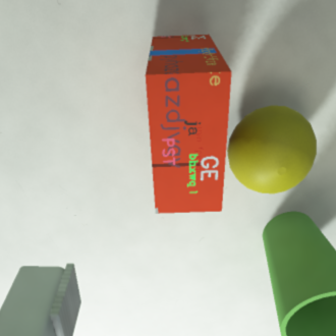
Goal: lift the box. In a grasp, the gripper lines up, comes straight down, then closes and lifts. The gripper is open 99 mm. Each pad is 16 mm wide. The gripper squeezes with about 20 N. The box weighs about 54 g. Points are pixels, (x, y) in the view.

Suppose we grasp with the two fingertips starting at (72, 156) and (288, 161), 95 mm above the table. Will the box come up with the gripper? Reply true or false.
false
